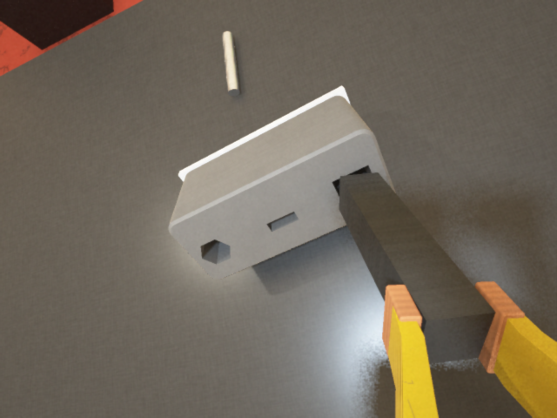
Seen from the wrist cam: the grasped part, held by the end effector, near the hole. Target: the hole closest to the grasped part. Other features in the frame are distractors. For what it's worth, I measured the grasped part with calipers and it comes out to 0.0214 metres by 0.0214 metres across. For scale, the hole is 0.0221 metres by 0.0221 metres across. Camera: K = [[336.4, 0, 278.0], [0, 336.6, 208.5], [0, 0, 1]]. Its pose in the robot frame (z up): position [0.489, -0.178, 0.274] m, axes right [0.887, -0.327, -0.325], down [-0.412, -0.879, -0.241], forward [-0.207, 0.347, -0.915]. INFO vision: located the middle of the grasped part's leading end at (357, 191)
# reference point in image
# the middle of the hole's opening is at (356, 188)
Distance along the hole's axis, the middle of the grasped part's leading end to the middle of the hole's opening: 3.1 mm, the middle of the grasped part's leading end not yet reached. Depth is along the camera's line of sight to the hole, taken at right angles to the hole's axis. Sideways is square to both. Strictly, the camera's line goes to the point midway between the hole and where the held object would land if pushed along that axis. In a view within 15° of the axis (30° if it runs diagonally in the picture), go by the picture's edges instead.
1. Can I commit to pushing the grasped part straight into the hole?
No. Tilt the grasped part's back end 3 deg left and 2 deg to the far side, pivoting on its tip. Turn it 24 deg counterclockwise, as seen from its back end. Then guide it straight in.

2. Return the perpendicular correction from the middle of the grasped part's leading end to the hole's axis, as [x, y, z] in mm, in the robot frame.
[0.0, 0.1, 0.1]

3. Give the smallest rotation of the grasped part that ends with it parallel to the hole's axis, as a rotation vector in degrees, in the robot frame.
[3, -2, -2]

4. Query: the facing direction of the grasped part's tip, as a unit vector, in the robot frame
[-0.05, 0.77, -0.63]

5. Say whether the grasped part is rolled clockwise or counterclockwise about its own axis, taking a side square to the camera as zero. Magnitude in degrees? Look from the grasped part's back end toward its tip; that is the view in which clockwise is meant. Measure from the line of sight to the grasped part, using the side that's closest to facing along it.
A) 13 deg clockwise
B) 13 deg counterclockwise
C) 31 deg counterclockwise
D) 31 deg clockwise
D

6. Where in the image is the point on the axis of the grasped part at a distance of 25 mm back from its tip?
(372, 213)

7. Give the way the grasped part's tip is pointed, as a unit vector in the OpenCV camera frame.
[-0.09, -0.50, 0.86]

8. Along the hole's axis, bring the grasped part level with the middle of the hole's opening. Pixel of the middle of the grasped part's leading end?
(356, 188)

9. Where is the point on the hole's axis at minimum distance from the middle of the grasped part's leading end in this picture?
(357, 191)

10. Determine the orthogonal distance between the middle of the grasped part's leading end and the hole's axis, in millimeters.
0.1
